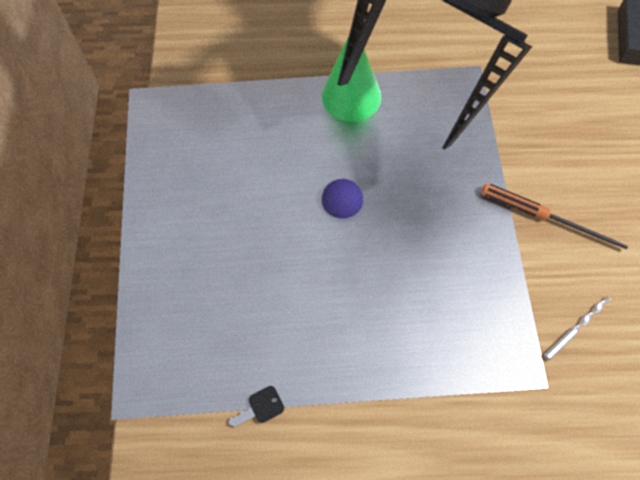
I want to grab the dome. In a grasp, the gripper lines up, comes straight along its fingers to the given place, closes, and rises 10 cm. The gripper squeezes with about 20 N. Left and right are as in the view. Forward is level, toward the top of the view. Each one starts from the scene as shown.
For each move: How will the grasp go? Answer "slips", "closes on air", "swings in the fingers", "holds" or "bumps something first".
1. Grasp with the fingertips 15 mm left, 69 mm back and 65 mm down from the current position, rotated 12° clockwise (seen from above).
bumps something first
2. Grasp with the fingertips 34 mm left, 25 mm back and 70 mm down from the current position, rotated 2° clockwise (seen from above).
slips
